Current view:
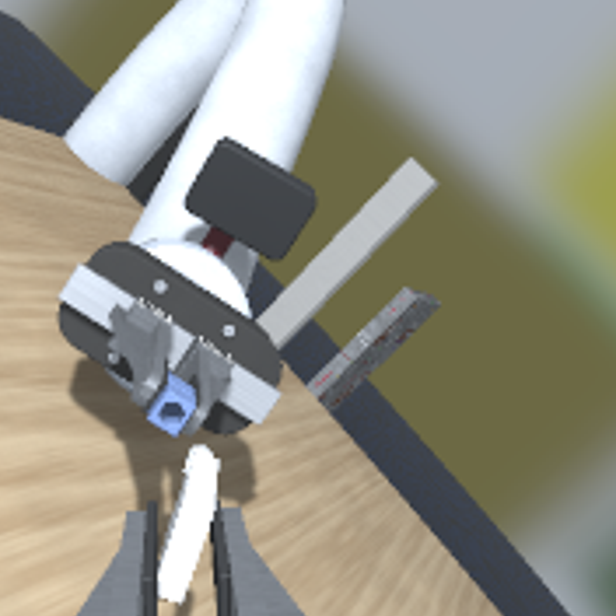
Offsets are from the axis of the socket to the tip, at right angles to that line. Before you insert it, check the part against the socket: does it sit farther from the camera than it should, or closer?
Farther

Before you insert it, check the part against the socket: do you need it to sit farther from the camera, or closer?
Closer

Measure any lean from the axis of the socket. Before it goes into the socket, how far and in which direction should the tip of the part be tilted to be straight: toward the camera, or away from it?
5.9° toward the camera

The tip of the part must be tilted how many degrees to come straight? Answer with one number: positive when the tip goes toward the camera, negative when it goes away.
+5.9°

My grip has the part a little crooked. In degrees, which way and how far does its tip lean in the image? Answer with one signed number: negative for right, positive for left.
-4.2°

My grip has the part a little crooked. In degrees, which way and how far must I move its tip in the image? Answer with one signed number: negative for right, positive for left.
4.2°

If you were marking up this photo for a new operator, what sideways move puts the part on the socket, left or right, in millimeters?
Left, 7.3 mm
